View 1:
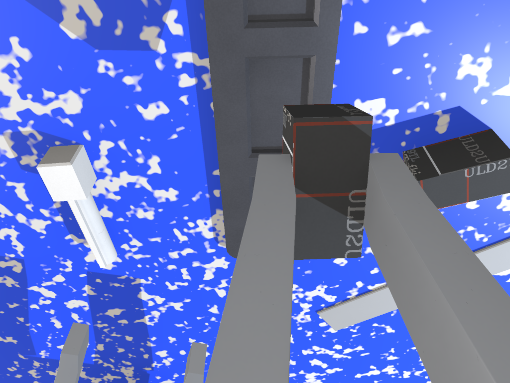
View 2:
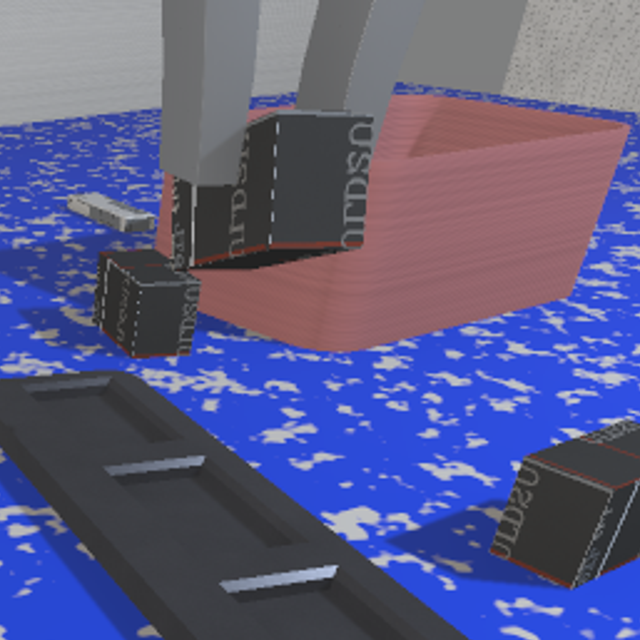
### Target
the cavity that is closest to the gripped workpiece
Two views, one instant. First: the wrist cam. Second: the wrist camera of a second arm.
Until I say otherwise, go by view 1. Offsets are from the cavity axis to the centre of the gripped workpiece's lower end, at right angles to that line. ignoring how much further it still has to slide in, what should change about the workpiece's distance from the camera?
make it farther
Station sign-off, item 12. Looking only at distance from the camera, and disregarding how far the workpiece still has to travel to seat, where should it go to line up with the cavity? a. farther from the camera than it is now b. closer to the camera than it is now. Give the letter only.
a
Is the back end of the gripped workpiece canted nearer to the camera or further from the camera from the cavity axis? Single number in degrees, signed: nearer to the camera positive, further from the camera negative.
18.6
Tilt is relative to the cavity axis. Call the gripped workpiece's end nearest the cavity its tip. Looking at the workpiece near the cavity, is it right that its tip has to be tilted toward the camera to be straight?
Yes
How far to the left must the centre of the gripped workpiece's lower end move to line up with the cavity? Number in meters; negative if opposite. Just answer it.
0.0095
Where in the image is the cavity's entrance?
(279, 111)
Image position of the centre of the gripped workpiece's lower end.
(313, 167)
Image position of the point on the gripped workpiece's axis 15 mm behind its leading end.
(322, 182)
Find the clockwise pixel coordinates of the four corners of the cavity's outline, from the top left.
(249, 60), (311, 59), (304, 153), (251, 155)
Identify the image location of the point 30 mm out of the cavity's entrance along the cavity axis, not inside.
(283, 148)
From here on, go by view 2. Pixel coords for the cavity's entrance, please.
(200, 502)
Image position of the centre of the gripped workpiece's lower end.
(259, 260)
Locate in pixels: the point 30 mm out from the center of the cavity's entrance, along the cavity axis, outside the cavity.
(222, 376)
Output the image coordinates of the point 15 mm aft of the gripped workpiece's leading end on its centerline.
(264, 182)
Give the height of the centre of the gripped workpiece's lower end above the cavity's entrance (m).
0.0521
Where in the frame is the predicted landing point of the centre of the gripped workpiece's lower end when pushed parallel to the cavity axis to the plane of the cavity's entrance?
(218, 486)
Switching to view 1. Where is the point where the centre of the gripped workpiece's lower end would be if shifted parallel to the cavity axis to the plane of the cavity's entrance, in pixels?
(298, 96)
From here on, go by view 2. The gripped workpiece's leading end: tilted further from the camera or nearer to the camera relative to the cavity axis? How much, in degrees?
17.9 degrees nearer
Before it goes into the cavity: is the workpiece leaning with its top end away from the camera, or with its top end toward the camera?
away
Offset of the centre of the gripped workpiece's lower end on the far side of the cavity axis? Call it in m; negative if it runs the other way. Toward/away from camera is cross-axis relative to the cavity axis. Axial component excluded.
0.0102
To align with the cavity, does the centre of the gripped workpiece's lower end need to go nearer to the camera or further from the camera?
nearer
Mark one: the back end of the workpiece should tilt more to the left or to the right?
right
